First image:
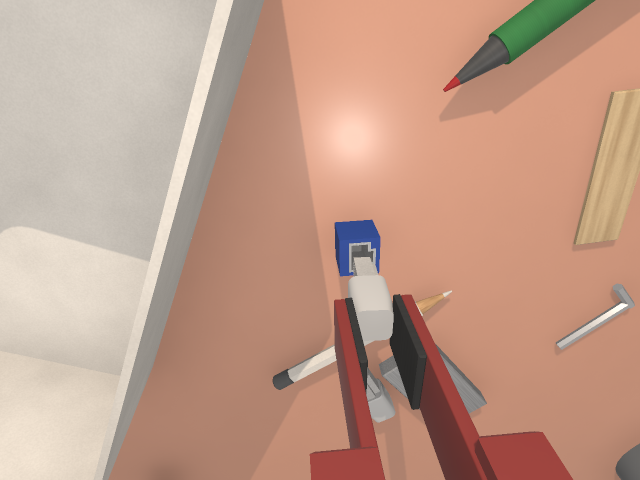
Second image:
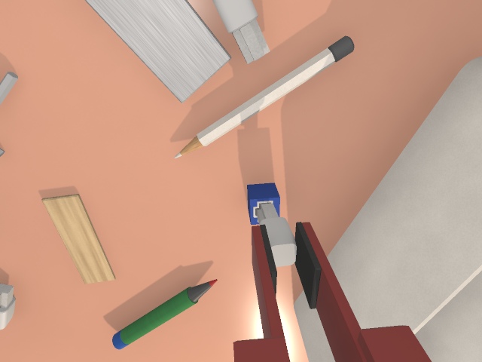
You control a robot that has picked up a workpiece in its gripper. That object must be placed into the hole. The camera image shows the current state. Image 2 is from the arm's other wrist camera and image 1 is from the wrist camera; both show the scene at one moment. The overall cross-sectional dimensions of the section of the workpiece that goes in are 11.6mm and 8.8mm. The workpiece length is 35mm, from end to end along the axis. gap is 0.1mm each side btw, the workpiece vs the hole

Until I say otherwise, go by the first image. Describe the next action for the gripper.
Tilt the workpiece's rear end 3° to the right, pivoting on its tip. Shift the workpiece 0.9 mm to the right and 2.6 mm nearer to the camera. Then slide it straight in.
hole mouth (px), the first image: (359, 257)
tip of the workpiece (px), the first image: (361, 268)
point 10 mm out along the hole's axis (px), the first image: (364, 270)
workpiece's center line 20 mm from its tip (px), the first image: (368, 298)
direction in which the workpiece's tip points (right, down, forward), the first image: [-0.03, -0.48, 0.88]
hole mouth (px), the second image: (265, 211)
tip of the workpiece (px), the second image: (266, 212)
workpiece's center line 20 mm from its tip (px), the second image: (275, 235)
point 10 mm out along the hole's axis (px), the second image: (267, 221)
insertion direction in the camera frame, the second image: [-0.08, -0.48, 0.88]
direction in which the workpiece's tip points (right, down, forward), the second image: [-0.13, -0.47, 0.87]
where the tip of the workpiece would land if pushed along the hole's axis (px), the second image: (265, 207)
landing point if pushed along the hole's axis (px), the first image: (359, 262)
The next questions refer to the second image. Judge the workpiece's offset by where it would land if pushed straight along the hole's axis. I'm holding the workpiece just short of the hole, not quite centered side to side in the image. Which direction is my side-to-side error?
Rightward.
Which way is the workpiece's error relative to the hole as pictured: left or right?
Right
